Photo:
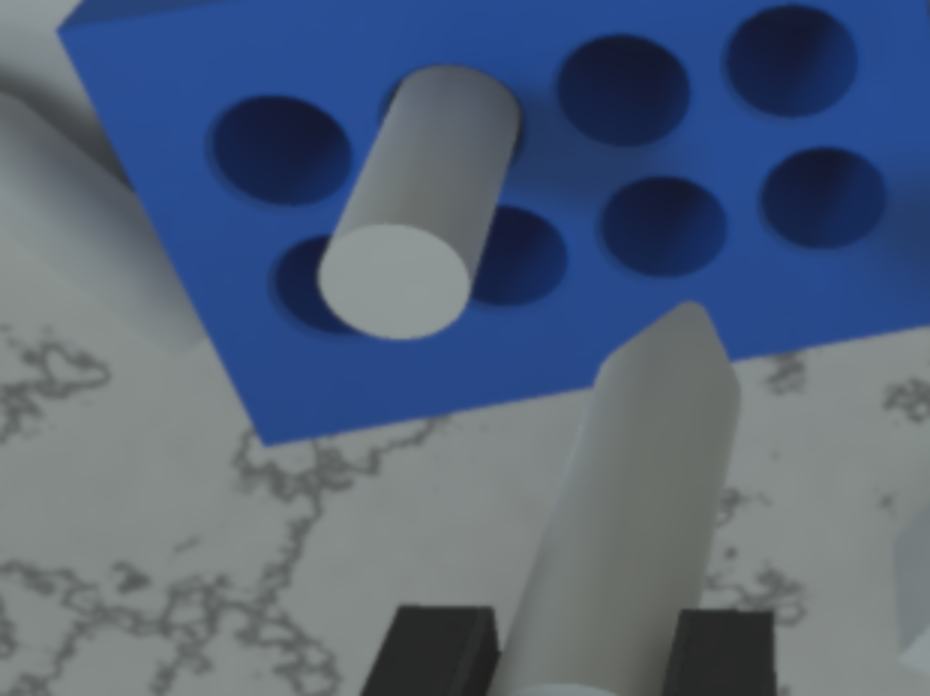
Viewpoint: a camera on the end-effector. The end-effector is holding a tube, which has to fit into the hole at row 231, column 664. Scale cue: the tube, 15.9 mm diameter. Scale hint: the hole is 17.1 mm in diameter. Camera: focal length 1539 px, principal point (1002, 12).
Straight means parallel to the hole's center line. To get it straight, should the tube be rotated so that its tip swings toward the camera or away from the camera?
Toward the camera
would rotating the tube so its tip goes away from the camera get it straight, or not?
no
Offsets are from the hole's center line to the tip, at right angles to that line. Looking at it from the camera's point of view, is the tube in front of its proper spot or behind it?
front
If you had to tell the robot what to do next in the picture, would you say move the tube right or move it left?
I'd say move it left.
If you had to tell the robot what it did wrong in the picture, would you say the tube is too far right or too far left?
I'd say it's too far right.
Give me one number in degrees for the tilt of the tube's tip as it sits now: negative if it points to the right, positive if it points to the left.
-6°
